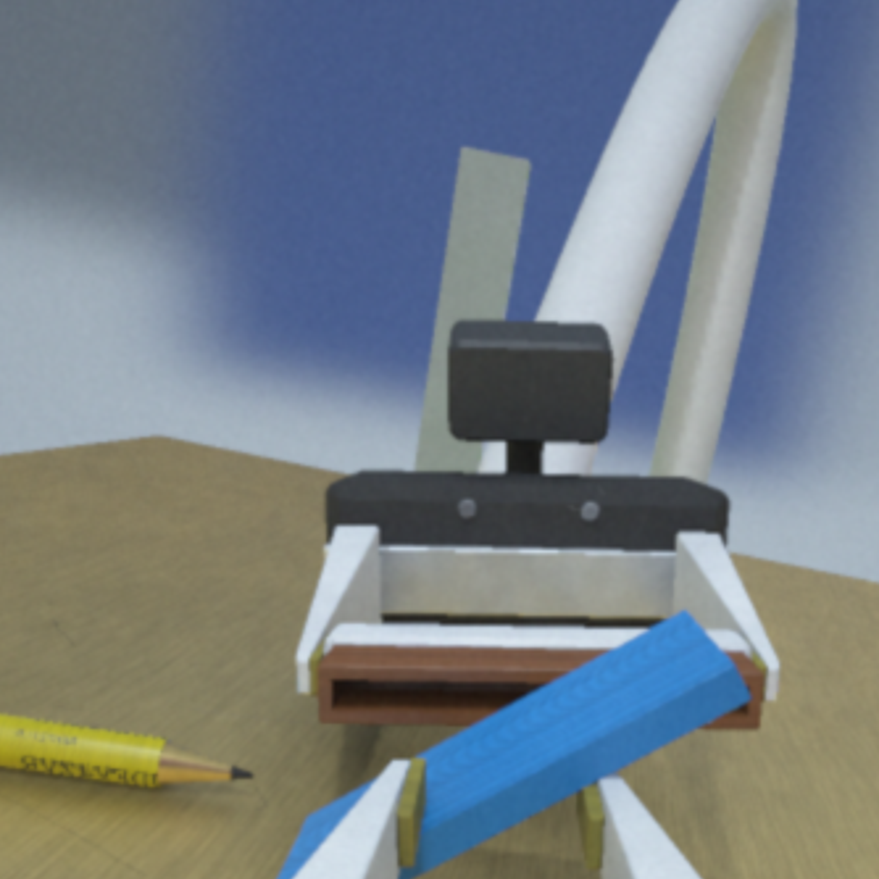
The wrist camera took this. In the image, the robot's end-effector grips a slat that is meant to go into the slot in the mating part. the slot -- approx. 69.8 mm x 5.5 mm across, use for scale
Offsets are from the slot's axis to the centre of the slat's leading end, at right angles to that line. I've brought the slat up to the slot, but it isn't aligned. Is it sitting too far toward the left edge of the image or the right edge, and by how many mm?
The left edge, 7.1 mm
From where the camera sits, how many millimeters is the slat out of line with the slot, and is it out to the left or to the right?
7.1 mm, to the left
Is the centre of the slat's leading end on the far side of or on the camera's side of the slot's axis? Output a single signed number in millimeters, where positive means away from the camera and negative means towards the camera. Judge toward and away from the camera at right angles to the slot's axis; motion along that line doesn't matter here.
+2.5
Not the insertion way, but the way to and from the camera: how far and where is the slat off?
2.5 mm too far from the camera
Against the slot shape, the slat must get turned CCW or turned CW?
CW
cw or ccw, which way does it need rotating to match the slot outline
cw
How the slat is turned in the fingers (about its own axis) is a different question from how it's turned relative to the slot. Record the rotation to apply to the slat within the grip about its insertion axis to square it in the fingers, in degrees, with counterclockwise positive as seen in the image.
-30.6°
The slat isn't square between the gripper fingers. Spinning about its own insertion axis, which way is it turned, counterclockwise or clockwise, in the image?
counterclockwise
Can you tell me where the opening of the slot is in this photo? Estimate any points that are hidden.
[541, 698]
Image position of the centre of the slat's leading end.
[499, 728]
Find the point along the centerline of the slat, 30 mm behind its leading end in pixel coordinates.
[498, 795]
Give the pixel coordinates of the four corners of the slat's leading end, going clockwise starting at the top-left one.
[308, 815], [685, 609], [699, 637], [325, 840]
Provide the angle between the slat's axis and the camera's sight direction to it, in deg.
17.2°
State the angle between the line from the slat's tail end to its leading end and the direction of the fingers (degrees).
0.1°
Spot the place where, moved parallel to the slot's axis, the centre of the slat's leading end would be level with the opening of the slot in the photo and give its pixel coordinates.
[499, 715]
